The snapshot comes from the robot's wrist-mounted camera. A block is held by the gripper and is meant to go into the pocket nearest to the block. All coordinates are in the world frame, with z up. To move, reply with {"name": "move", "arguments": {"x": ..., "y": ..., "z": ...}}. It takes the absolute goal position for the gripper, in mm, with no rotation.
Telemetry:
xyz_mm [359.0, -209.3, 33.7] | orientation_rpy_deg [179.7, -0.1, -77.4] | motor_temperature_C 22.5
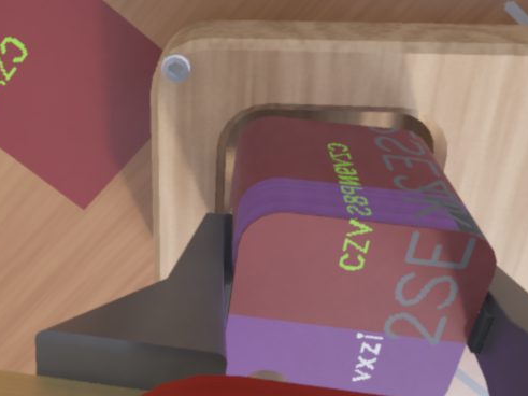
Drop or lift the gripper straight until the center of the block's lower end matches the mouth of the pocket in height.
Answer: {"name": "move", "arguments": {"x": 359.0, "y": -209.3, "z": 33.1}}
